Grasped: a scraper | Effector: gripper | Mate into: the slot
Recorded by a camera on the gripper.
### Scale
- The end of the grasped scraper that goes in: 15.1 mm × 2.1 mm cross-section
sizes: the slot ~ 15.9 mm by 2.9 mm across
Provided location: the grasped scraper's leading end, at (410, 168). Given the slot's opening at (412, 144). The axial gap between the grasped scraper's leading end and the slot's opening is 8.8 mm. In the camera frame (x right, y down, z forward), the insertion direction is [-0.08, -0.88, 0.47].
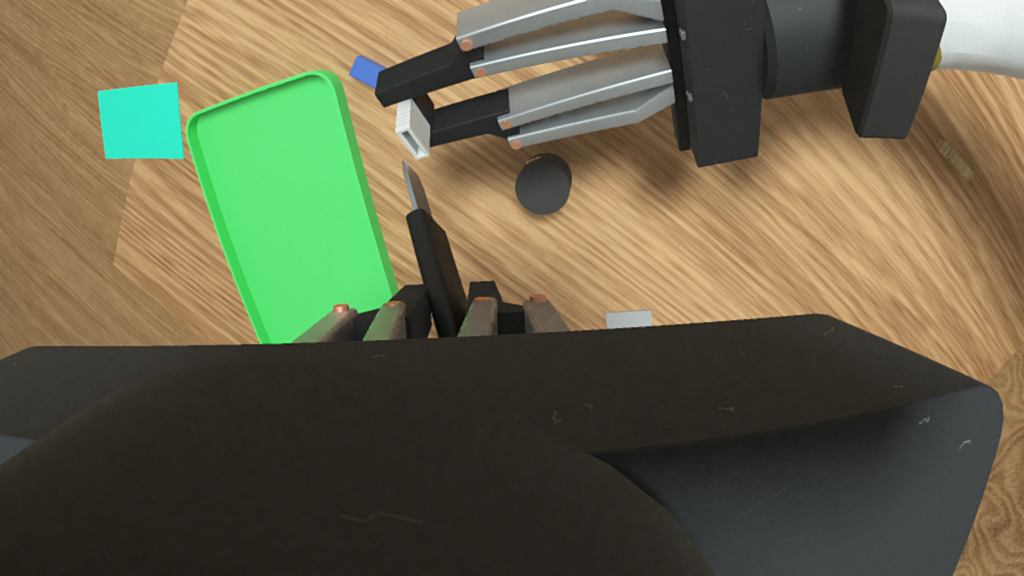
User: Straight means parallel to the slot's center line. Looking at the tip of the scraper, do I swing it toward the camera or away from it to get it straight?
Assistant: Toward
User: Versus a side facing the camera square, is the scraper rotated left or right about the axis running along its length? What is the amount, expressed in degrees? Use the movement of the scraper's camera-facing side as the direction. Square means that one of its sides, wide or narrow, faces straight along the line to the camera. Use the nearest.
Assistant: 18.6 deg left
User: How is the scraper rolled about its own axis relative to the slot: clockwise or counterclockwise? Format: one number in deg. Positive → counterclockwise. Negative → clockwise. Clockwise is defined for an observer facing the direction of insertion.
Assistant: +1.7
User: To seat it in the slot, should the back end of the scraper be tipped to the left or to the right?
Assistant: left
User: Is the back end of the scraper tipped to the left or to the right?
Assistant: right
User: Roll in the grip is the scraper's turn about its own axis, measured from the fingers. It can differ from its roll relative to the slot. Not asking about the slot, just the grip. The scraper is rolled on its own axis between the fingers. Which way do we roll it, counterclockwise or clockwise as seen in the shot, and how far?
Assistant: Clockwise, 21.6°
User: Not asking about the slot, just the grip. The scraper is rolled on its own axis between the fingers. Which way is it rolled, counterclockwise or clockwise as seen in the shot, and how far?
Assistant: Counterclockwise, 21.6°
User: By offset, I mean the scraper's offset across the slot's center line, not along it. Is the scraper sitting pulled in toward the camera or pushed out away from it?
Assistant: Pushed out away from the camera, 6 mm.
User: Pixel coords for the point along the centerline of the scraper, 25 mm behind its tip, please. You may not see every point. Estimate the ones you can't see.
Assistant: (422, 211)
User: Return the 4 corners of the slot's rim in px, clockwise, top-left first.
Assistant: (401, 133), (407, 131), (424, 154), (418, 156)
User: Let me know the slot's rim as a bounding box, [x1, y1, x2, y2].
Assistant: [401, 131, 424, 156]
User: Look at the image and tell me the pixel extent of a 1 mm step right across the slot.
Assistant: 2.3
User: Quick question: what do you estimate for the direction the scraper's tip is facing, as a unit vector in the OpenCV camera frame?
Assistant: [-0.31, -0.83, 0.47]
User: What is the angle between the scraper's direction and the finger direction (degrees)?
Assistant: 50.9
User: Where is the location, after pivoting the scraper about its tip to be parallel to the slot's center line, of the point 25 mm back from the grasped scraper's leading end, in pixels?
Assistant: (408, 214)
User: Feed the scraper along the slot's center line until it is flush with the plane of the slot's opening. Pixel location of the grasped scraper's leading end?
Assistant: (410, 153)
